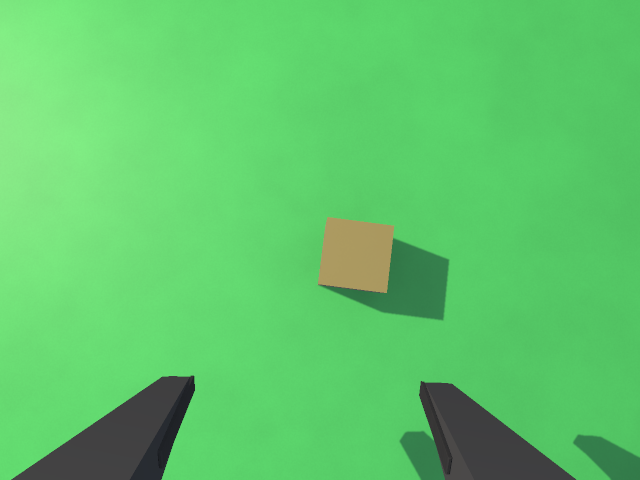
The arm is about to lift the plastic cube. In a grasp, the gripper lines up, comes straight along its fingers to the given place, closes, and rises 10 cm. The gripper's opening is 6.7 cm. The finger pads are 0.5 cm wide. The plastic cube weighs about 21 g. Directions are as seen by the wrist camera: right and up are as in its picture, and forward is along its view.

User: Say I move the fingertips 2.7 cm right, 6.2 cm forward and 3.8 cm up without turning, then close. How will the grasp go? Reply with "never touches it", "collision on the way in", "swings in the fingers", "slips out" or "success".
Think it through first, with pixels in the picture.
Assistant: Open fingertips: [296, 248] and [448, 253]
Their height above the table: 2.0 cm
Way in: clear.
The fingers overlap it by 1.0 cm from their tips.
Width at the pads: 2.8 cm
Once gripped, the pads press on it head-on.
Weight: about 21 g
Center of mass: [353, 257]
The pads can hold that.
Answer: success

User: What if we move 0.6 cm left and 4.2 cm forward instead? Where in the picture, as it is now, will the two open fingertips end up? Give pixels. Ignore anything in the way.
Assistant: [210, 348] and [381, 352]

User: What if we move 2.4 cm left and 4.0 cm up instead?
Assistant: [113, 249] and [339, 255]
